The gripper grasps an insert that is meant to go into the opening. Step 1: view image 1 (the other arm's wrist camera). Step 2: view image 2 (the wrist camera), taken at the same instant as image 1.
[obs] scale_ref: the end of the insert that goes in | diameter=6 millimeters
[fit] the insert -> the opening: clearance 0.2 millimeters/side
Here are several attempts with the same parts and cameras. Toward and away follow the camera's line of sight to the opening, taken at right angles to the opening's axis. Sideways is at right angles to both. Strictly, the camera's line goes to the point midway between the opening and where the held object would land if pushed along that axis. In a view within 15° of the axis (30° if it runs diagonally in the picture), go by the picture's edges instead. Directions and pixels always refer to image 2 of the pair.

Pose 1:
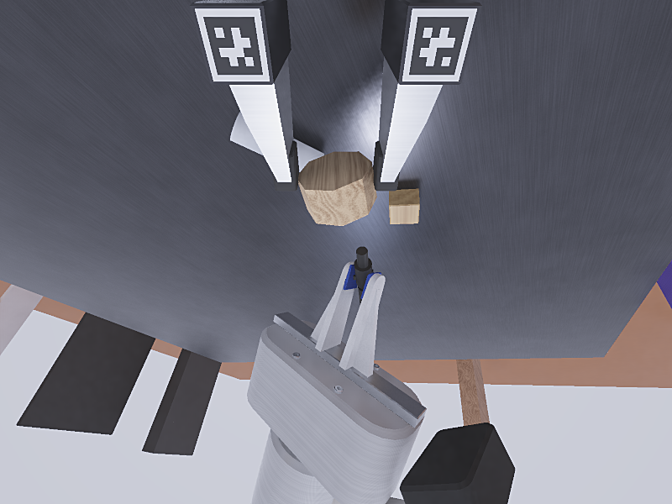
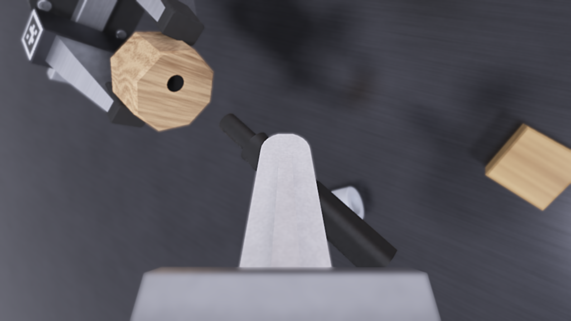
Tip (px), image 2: (226, 121)
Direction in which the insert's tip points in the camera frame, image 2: [-0.70, -0.63, 0.33]

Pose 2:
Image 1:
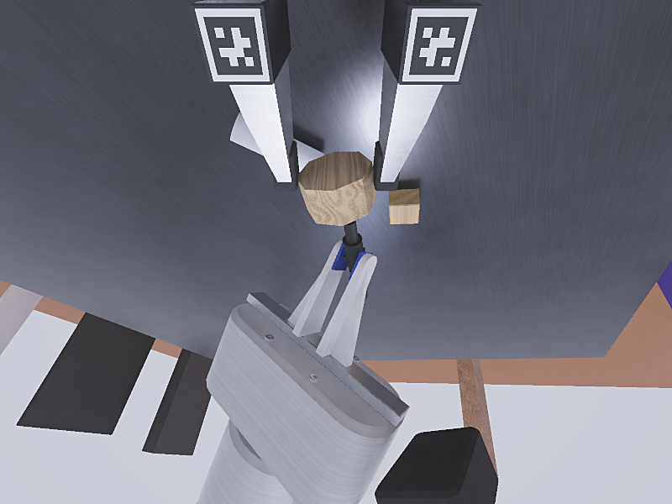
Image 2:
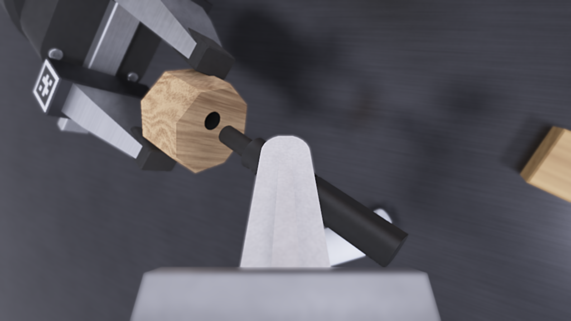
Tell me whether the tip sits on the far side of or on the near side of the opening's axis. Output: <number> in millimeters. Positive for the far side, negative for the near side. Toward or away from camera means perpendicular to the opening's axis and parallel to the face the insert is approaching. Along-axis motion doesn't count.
-0.1
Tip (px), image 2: (225, 133)
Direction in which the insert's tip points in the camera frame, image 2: [-0.75, -0.49, 0.45]
